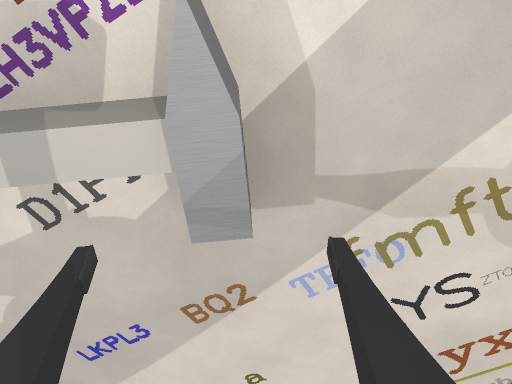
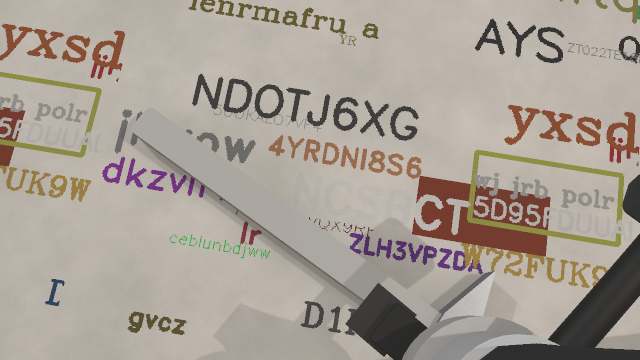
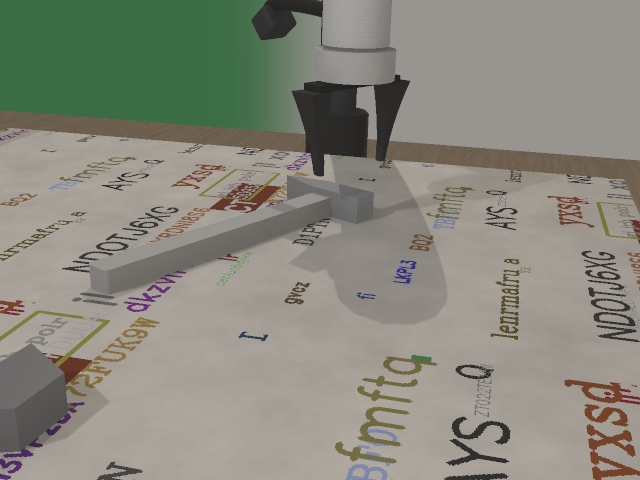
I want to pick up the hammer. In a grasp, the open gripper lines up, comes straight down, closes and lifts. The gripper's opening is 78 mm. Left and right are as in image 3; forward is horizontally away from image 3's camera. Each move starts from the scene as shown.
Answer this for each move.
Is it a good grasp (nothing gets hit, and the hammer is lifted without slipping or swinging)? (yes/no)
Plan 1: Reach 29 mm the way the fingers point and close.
yes
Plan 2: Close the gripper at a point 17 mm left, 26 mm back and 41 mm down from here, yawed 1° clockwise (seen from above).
no
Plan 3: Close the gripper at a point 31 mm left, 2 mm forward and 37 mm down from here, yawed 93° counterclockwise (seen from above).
yes
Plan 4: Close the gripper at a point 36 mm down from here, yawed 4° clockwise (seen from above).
yes
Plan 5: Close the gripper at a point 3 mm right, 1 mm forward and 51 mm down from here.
no
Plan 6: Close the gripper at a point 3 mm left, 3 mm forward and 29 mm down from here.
yes
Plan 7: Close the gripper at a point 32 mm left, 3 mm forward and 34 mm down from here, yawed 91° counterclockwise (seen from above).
yes
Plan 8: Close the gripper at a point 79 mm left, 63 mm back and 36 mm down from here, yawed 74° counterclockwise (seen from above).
no
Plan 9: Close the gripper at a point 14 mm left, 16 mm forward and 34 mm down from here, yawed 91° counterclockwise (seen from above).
no
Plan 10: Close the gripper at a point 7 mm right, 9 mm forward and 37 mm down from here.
yes
